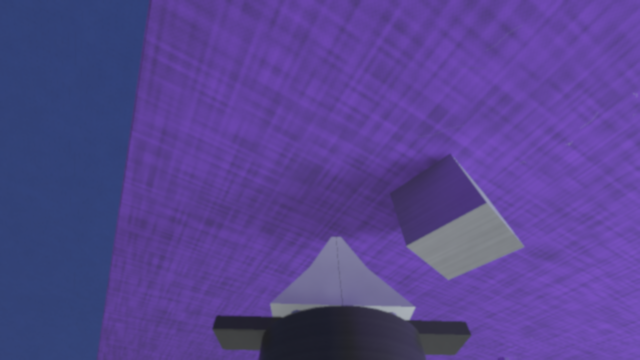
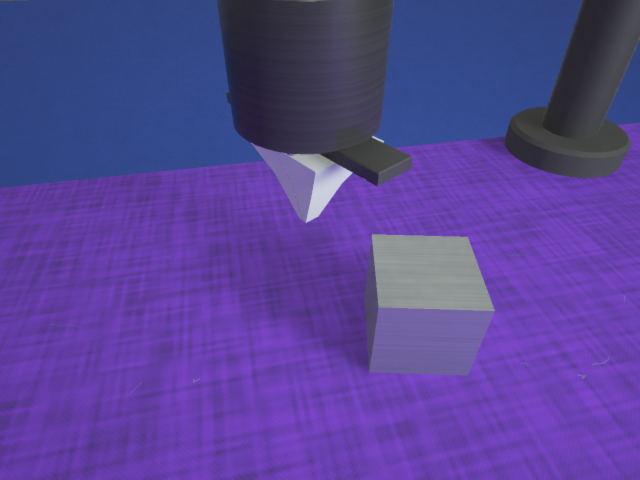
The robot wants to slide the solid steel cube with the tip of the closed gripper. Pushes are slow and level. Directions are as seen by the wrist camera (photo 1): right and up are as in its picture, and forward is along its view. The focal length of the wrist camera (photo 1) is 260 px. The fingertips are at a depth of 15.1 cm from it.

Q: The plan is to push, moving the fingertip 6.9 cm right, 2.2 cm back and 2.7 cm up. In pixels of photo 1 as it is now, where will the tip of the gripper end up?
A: [477, 196]

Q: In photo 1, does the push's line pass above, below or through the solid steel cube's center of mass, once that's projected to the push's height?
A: Above it

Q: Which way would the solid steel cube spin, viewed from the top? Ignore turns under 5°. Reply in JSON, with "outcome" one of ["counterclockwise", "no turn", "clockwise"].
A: {"outcome": "clockwise"}

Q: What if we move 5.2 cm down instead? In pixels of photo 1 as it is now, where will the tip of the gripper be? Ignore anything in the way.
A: [335, 330]

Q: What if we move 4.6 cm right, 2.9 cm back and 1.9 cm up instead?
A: [438, 214]

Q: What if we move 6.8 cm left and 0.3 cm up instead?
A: [218, 234]

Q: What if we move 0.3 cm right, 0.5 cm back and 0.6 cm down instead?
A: [341, 253]

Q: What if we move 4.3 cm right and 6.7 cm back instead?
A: [481, 288]

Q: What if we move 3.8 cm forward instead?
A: [332, 228]
